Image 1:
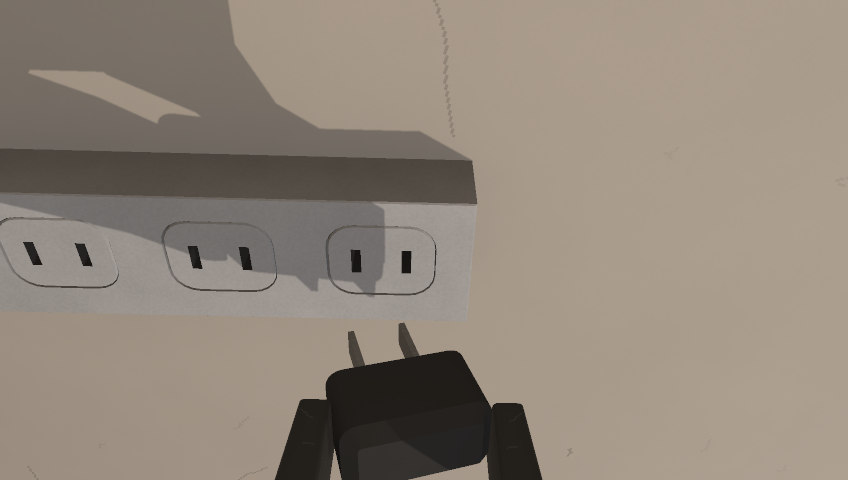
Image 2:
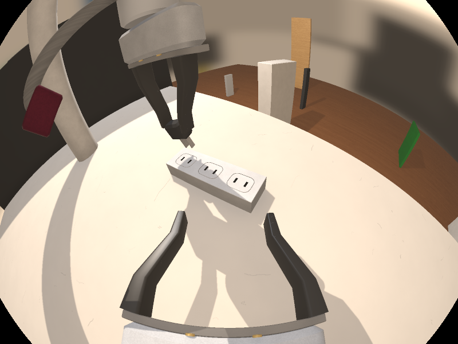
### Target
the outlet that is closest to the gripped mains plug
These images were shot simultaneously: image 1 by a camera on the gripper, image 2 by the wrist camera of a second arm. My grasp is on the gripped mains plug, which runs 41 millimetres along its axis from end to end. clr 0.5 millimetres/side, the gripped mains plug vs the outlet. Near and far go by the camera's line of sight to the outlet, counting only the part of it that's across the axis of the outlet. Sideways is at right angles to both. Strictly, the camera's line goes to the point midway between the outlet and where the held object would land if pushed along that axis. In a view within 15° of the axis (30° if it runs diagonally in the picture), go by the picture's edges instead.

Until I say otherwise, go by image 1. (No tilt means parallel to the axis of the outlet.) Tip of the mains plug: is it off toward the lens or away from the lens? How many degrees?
Away from the lens, 11°

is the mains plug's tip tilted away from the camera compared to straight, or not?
yes

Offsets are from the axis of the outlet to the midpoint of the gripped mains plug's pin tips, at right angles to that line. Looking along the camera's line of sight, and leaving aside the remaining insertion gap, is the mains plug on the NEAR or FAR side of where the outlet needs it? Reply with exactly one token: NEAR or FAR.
FAR

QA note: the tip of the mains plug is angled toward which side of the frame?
Left

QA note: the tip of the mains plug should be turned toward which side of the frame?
Right
